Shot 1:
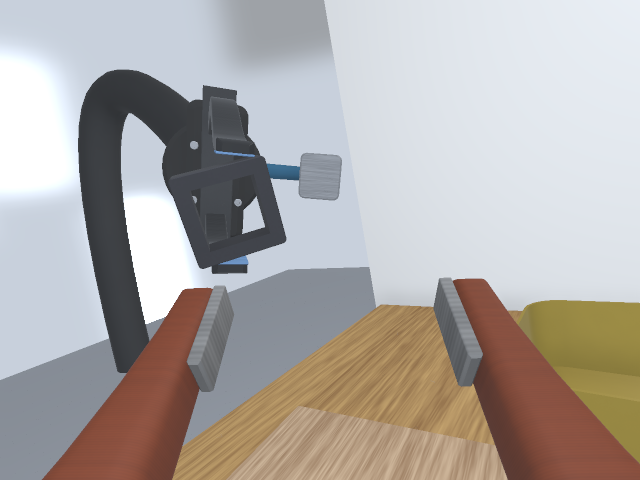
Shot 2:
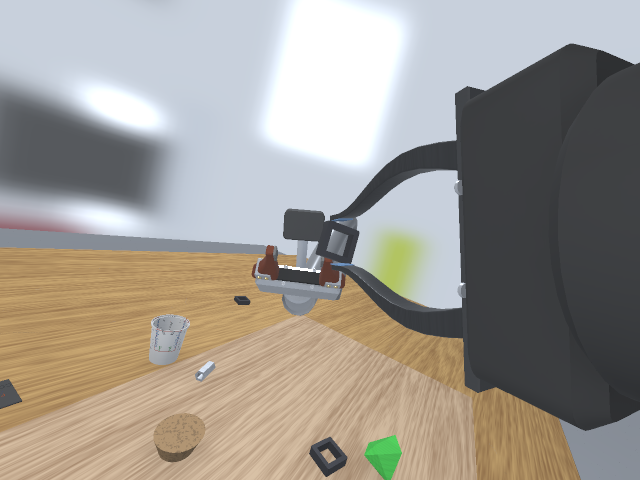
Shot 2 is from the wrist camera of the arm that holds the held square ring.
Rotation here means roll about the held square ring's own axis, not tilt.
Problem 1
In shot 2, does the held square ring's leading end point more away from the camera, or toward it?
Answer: away
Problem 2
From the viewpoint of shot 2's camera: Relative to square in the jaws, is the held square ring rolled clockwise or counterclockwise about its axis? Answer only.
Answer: clockwise
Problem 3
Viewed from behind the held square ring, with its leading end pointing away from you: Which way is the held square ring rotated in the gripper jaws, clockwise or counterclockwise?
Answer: clockwise
